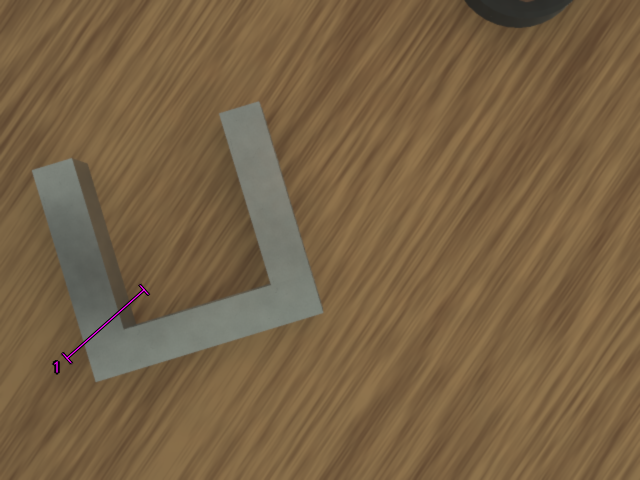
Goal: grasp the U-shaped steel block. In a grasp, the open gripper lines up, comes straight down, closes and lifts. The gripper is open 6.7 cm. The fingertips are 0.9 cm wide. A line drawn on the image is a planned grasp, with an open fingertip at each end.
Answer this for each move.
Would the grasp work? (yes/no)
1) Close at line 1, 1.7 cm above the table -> no
